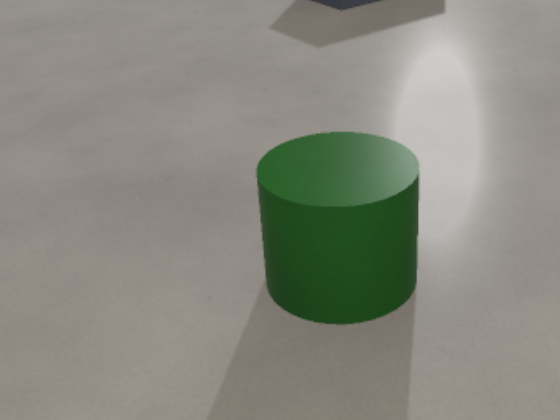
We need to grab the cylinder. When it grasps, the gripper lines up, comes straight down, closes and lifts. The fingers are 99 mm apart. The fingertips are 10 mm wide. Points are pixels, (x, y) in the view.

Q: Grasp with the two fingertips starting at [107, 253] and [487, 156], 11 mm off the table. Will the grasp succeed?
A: No
